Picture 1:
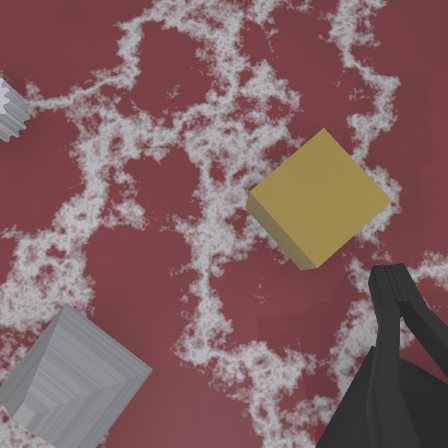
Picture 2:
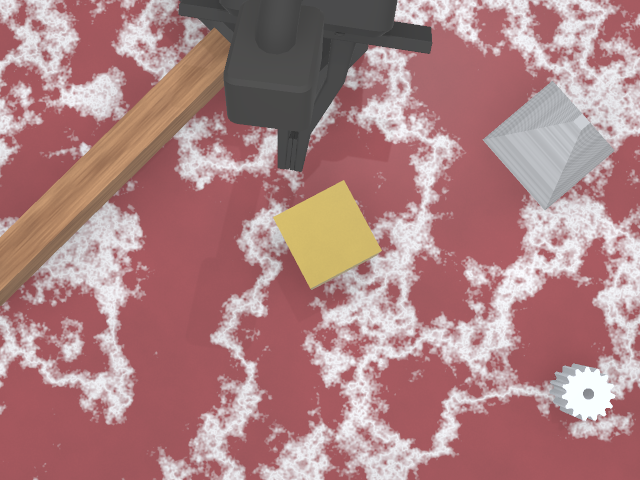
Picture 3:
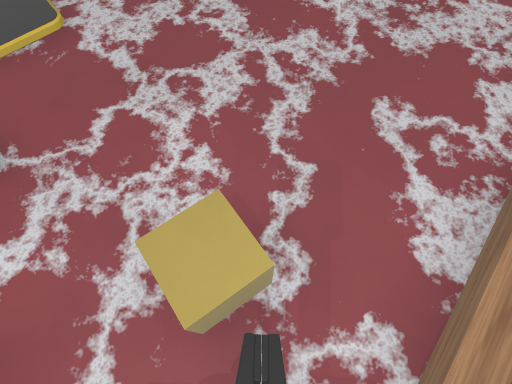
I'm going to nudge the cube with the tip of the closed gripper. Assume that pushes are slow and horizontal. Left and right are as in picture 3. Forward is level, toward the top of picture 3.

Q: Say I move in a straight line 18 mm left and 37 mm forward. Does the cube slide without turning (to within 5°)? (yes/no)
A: no

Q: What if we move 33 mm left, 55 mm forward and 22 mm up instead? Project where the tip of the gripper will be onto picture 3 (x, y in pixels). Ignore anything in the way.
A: (178, 193)
